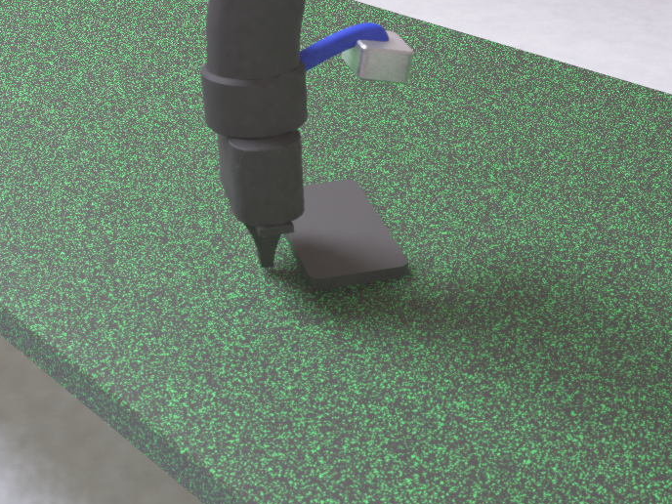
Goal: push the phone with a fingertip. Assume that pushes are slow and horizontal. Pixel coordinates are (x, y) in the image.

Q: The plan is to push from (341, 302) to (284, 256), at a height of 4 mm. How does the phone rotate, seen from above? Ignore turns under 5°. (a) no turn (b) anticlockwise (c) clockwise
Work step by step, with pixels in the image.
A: In the image, it goes mostly left.
The center of mass is at (334, 230).
The push's line passes below the center of mass.
Pushing left, below the center of mass, turns it clockwise.
Answer: c
